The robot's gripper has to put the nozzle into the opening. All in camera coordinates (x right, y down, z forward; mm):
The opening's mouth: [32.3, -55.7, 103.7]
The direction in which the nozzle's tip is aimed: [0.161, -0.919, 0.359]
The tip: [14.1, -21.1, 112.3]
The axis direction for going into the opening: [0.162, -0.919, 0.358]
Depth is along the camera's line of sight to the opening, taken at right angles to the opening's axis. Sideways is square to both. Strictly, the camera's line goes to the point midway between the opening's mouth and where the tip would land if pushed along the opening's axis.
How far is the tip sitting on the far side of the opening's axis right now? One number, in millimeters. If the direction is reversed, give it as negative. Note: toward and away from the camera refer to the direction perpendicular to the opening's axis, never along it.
+18.8

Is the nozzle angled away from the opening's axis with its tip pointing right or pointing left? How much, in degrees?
0°

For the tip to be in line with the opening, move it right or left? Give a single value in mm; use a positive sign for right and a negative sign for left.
+15.7
